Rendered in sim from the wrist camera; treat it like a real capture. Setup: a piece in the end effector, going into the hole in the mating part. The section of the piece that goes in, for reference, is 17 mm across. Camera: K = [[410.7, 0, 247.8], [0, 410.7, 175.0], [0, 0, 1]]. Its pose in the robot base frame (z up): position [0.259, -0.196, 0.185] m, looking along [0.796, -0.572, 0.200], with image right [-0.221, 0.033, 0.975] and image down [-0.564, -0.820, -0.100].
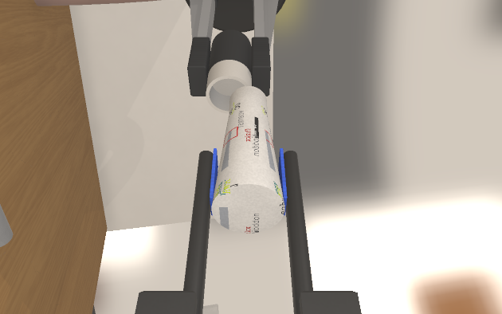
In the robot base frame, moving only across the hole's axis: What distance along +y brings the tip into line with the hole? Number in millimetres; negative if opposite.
-3
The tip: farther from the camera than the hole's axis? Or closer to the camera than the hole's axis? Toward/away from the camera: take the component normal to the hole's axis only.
closer
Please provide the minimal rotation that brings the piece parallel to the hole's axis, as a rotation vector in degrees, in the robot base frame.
[0, 0, 0]
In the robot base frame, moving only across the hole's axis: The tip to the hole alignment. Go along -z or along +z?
-z
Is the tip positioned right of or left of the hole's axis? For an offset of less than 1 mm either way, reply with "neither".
right
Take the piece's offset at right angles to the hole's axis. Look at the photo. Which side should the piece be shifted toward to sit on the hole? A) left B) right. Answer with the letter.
A
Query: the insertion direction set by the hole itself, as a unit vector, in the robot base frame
[0.96, 0.21, 0.21]
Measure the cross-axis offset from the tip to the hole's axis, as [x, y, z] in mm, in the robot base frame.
[2.6, -3.2, -8.7]
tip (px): [248, 100]
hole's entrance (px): [228, 95]
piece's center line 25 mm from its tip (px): [248, 137]
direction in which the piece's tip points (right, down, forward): [0.00, -0.73, 0.69]
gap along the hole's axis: 8 mm
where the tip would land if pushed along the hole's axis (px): [248, 90]
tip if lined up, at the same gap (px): [228, 105]
